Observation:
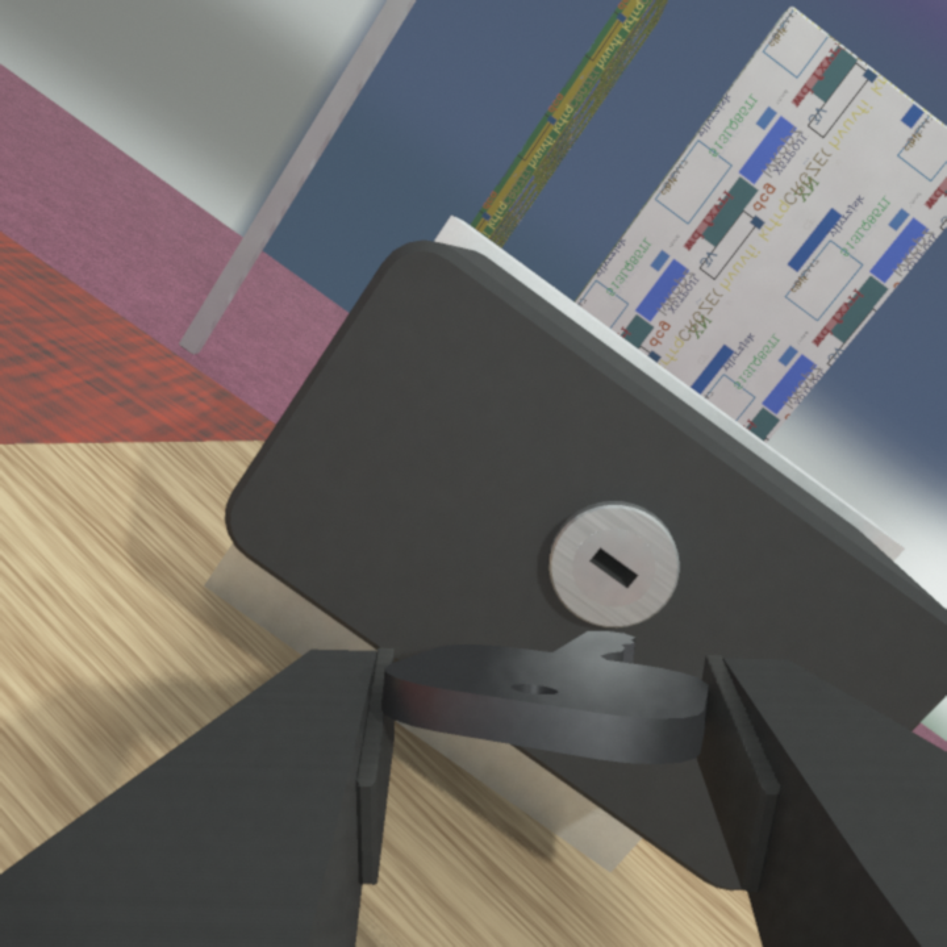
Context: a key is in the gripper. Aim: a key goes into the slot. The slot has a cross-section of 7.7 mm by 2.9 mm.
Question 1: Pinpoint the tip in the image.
(615, 641)
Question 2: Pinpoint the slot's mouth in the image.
(613, 568)
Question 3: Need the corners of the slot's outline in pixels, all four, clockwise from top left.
(600, 547), (638, 575), (627, 588), (589, 561)
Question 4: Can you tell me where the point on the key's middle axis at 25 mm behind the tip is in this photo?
(586, 665)
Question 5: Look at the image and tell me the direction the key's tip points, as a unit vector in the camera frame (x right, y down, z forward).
[0.29, 0.07, 0.96]
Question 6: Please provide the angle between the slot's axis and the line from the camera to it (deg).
19
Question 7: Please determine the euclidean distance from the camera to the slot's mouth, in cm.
14.5 cm
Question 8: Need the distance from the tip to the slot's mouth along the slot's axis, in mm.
21.1
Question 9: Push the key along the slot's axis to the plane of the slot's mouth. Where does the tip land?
(610, 588)
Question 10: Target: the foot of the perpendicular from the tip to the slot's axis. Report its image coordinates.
(620, 617)
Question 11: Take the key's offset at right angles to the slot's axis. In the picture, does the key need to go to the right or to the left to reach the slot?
It needs to go to the right.
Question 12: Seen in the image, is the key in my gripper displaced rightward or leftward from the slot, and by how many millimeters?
Leftward, 1.0 mm
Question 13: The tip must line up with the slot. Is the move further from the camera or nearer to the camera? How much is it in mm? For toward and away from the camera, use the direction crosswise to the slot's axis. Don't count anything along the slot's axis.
3.4 mm nearer
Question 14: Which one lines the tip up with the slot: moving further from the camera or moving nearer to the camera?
nearer
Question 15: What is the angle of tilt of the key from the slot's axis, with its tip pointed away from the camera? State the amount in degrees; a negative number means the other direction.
+18
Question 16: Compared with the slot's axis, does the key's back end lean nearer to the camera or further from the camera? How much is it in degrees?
18° nearer
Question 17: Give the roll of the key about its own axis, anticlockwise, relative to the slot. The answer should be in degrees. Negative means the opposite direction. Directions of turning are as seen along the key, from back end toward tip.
+33
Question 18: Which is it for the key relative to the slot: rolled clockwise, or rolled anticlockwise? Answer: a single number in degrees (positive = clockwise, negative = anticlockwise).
-33
